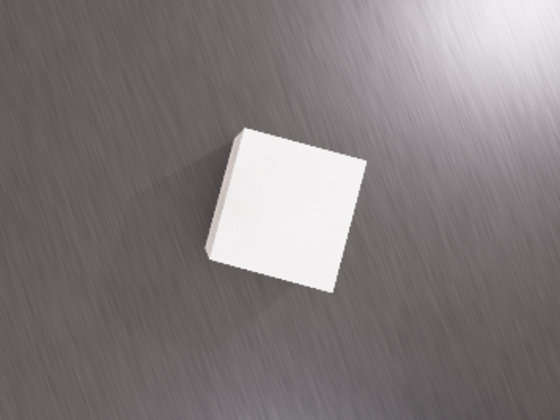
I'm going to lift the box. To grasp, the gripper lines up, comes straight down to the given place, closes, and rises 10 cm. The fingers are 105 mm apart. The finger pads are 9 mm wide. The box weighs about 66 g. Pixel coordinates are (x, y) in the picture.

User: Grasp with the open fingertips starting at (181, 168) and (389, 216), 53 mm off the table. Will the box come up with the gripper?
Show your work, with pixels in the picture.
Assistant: Way in: clear.
The fingers overlap it by 18 mm from their tips.
Width at the pads: 58 mm
Once gripped, the pads press on it head-on.
Weight: about 66 g
Center of mass: (278, 208), 9 mm horizontally from the middle of where it's gripped
The pads can hold that.
Answer: Yes.
